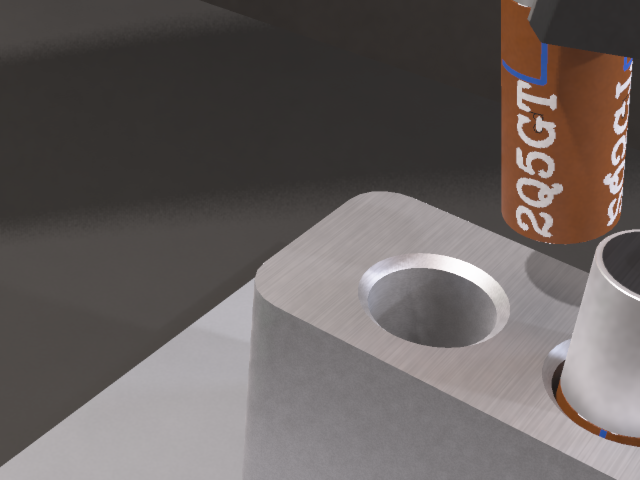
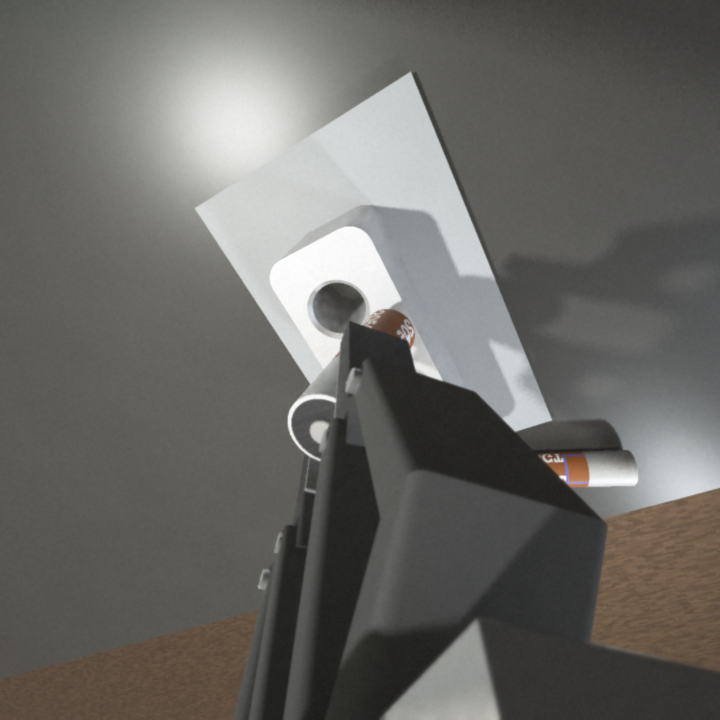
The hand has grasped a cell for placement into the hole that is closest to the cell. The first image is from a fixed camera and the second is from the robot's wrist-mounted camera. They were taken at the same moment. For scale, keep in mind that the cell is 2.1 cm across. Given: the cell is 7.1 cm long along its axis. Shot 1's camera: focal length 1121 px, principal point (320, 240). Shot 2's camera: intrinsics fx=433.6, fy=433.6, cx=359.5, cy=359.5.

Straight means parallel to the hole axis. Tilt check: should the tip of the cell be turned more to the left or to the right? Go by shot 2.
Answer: left

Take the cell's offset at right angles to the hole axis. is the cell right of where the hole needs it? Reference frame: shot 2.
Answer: yes

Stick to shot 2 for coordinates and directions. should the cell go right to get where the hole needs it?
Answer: no

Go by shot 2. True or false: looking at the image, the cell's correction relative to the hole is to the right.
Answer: False
